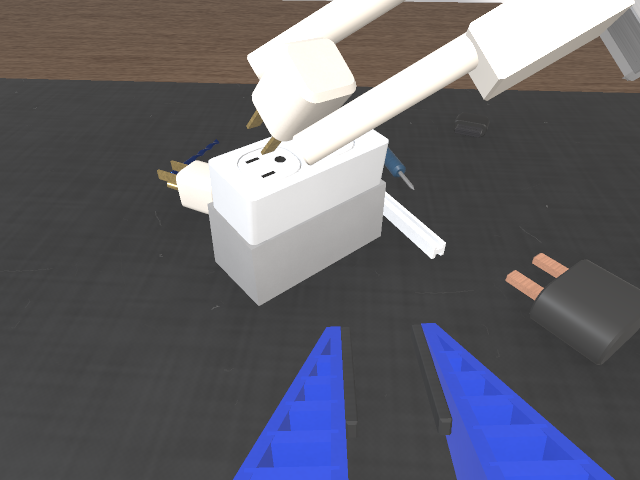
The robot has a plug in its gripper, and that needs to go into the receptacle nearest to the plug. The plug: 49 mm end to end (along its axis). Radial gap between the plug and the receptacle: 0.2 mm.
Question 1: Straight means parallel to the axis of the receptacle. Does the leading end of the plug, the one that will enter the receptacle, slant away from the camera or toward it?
away
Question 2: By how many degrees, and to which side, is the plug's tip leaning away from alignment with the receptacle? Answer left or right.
21.7 degrees, left
